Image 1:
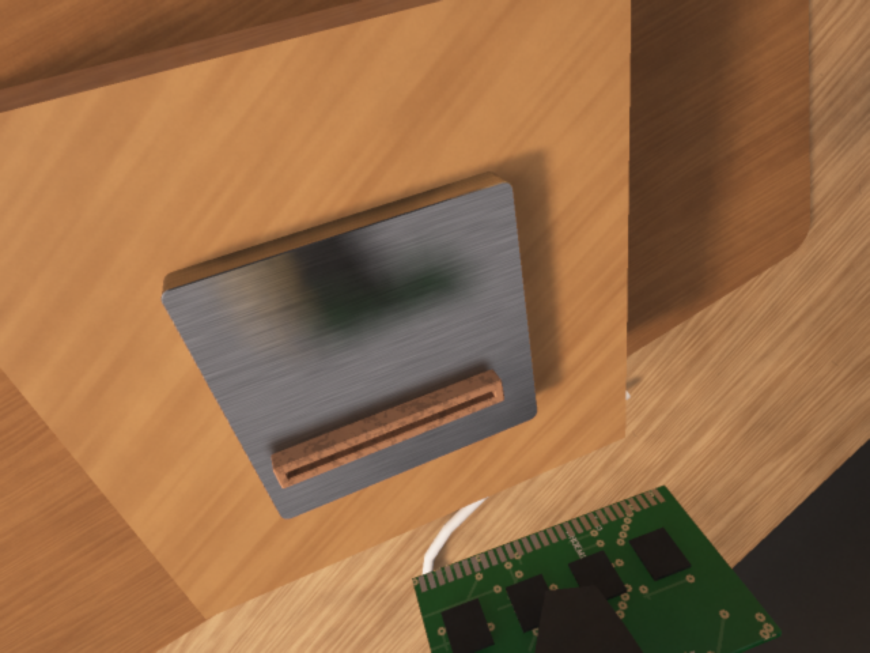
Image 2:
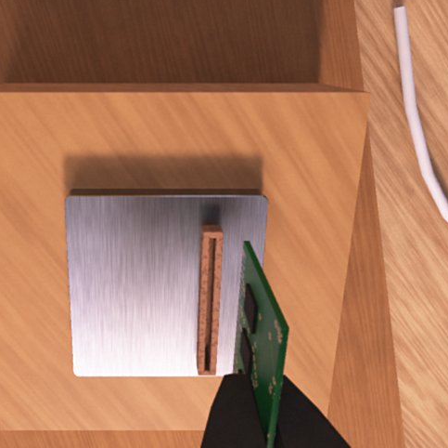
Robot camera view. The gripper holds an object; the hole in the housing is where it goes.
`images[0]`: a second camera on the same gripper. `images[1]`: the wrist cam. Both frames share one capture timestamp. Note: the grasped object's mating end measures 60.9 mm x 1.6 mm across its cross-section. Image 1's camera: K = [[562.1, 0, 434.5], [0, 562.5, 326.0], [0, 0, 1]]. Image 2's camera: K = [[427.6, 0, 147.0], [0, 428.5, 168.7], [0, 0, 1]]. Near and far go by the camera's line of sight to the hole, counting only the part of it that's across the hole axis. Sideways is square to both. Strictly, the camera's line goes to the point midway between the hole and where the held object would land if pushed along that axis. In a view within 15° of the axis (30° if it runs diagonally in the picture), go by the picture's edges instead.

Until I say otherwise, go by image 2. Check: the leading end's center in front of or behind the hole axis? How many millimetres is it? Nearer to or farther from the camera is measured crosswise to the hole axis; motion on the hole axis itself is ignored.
in front, 20 mm

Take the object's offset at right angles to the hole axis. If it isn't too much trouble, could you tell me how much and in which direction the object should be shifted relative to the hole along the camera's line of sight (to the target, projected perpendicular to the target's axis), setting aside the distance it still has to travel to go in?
20 mm away from the camera

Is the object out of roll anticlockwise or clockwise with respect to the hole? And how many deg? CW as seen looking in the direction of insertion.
0°

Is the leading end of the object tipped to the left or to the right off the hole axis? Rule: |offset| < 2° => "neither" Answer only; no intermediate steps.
neither

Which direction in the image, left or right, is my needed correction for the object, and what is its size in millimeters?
Left, 7 mm

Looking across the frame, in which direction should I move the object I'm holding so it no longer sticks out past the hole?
To the left.

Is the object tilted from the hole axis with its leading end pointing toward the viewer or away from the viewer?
toward

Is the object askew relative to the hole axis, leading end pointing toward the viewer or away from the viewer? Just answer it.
toward

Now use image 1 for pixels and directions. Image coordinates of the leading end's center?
[541, 531]

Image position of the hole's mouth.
[395, 433]

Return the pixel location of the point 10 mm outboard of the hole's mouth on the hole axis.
[405, 458]

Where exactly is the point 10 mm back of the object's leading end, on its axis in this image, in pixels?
[561, 570]

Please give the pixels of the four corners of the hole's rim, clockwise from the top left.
[287, 473], [493, 391], [494, 397], [290, 479]

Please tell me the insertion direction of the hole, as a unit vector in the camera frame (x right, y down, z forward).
[-0.34, -0.49, 0.80]

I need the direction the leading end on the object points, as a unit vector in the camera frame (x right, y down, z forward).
[-0.27, -0.52, 0.81]

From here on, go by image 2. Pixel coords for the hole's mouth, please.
[210, 307]

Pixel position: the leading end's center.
[238, 331]

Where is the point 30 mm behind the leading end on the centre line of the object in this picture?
[264, 420]

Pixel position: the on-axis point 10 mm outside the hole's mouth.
[213, 322]

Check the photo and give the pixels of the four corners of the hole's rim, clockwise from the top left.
[209, 238], [216, 238], [210, 370], [204, 370]

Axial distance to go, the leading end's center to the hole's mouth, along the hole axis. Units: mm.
45 mm

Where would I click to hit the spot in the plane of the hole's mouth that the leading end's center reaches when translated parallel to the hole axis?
[215, 260]

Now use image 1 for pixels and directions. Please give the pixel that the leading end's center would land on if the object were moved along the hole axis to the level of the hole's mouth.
[465, 409]
